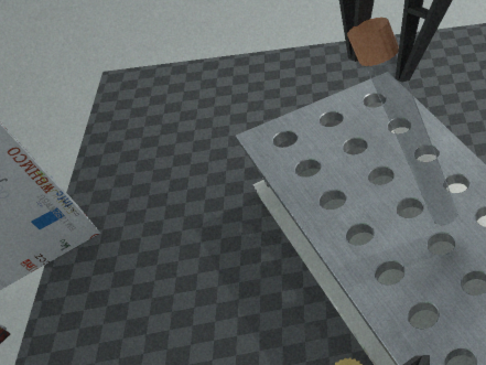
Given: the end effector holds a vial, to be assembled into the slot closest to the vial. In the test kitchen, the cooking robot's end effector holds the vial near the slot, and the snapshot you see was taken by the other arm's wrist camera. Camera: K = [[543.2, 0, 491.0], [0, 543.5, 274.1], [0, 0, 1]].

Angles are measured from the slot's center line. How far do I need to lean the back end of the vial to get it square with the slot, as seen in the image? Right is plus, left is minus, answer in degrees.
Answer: 13°
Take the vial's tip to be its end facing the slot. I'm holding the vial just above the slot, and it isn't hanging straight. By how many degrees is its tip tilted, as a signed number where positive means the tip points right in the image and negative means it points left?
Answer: 13°
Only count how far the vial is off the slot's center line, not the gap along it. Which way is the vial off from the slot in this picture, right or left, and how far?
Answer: Right, 3.8 mm
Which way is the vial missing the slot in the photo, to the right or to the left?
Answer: It's missing it to the right.
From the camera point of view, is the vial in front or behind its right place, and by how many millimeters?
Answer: Behind, 5.3 mm
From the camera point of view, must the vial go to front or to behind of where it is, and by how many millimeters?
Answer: To front, 5.3 mm
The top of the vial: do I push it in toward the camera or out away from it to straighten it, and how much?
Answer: In toward the camera, 11 degrees
